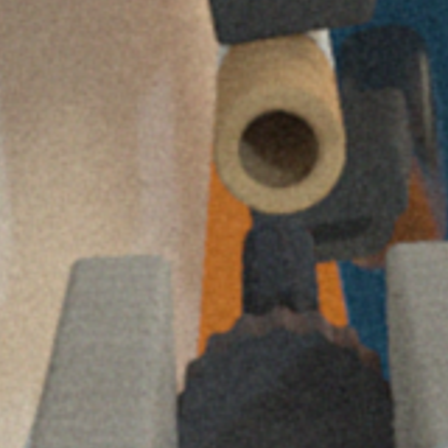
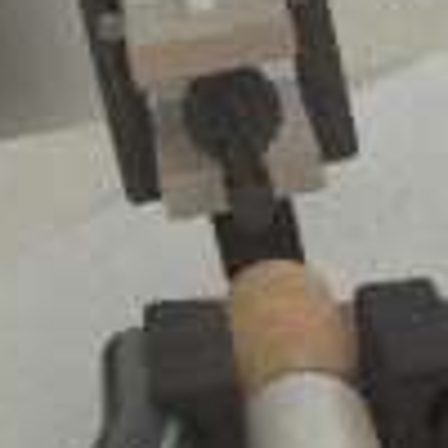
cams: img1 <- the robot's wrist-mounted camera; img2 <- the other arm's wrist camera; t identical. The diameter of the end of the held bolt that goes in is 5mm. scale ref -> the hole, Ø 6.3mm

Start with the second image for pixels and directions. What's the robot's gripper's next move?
It's lined up and straight, so slide it straight in.
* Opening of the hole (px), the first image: [278, 150]
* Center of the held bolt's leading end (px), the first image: [277, 249]
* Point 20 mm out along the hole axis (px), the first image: [282, 223]
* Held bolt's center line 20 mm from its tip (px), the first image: [282, 349]
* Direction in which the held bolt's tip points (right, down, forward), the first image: [0.02, -0.24, 0.97]
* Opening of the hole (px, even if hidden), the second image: [277, 310]
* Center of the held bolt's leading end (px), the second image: [254, 209]
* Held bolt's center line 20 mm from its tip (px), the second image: [239, 145]
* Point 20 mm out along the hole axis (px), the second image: [258, 228]
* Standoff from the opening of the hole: 25.9 mm
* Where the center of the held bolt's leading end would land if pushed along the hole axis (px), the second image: [278, 313]
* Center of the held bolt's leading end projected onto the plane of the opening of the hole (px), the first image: [273, 150]
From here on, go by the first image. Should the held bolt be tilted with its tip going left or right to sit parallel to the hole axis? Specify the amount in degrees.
0°
